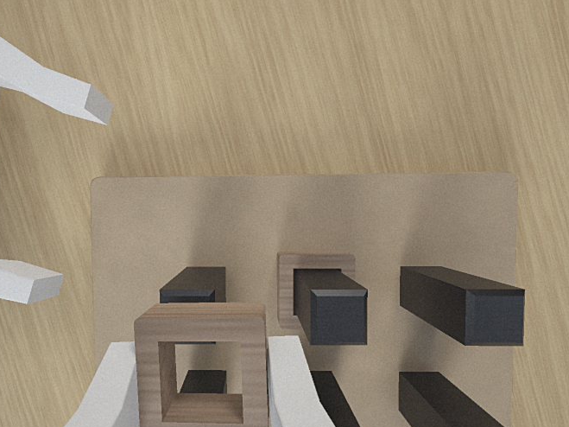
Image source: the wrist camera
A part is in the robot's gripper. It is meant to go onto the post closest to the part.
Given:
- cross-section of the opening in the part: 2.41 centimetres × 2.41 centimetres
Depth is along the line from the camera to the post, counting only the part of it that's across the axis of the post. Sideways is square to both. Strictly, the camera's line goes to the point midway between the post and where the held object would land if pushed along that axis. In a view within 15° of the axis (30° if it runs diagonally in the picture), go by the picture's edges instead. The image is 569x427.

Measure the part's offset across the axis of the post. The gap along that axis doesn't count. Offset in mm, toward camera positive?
-3.6 mm
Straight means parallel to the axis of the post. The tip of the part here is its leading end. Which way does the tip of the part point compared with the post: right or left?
Right
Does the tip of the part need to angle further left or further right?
Further left
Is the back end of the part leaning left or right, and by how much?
Left, 3°
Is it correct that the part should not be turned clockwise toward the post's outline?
No
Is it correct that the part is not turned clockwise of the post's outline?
Yes
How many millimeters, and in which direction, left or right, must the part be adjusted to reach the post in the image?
13.5 mm, left
